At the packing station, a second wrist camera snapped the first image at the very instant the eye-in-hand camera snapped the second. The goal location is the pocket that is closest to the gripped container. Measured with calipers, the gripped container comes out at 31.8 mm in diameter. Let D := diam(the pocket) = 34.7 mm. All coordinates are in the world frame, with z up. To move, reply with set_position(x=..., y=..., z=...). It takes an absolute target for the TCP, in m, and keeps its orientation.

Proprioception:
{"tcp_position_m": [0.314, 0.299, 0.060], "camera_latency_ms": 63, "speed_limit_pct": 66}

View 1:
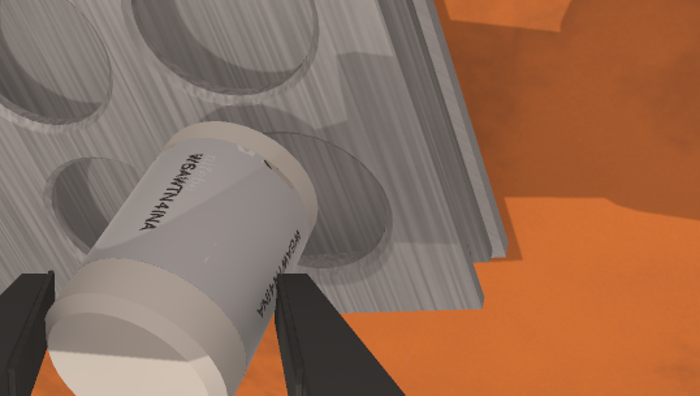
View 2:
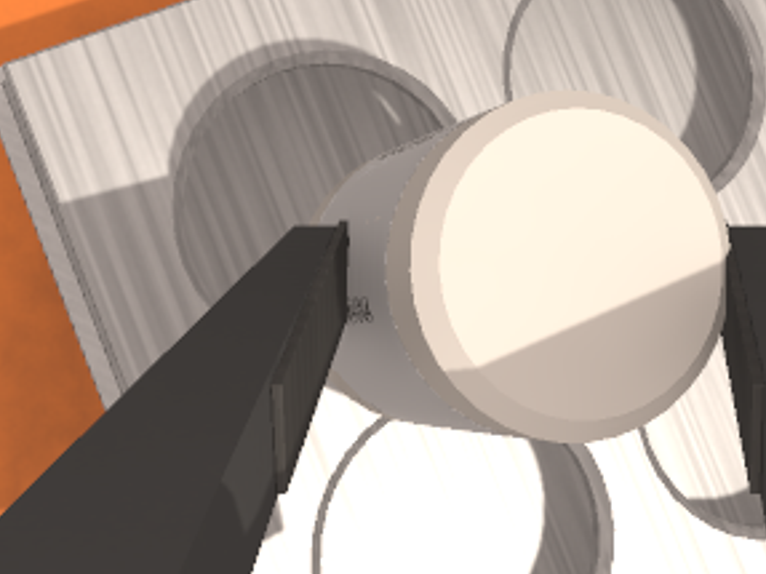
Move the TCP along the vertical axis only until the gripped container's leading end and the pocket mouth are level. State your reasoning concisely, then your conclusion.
Now at [0.314, 0.299, 0.060]
Move by [0.000, 0.000, -0.007]
x: 0.314 + 0.000 = 0.314
y: 0.299 + 0.000 = 0.299
z: 0.060 - 0.007 = 0.053
=> set_position(x=0.314, y=0.299, z=0.053)
